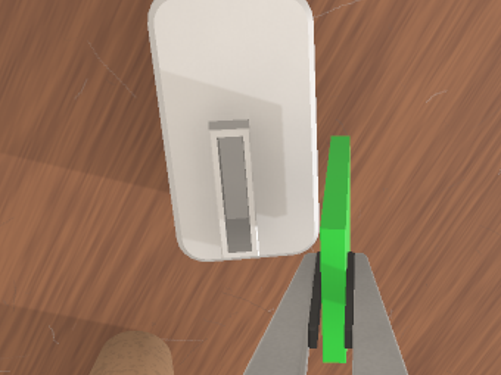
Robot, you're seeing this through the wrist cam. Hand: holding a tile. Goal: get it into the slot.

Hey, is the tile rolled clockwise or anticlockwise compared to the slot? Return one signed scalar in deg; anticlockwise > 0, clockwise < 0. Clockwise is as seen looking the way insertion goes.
0
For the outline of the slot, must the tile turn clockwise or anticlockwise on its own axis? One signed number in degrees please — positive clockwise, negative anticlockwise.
0
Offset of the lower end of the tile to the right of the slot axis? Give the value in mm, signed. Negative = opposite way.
29
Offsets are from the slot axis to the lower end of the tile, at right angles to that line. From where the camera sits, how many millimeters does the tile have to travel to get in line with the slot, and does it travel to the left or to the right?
29 mm, to the left
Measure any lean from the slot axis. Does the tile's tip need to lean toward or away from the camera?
It needs to lean toward the camera.
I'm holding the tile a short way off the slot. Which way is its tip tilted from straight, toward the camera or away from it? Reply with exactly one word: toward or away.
away
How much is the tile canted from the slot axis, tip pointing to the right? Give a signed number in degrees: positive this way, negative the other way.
10
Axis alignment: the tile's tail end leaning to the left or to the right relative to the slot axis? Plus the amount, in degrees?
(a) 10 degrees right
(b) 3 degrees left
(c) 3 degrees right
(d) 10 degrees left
d
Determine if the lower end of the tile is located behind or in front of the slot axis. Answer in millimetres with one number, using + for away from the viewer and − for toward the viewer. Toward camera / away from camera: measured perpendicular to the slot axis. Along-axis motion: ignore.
5
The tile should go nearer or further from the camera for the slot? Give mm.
Nearer, 5 mm.
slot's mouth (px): (235, 197)
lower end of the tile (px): (341, 191)
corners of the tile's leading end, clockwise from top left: (331, 135), (350, 136), (350, 243), (332, 243)
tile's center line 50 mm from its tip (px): (335, 277)
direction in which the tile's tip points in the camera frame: [-0.01, -0.48, 0.88]
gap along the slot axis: 1 mm
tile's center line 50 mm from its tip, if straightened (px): (375, 276)
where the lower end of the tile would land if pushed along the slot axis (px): (340, 191)
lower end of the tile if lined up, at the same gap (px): (235, 197)
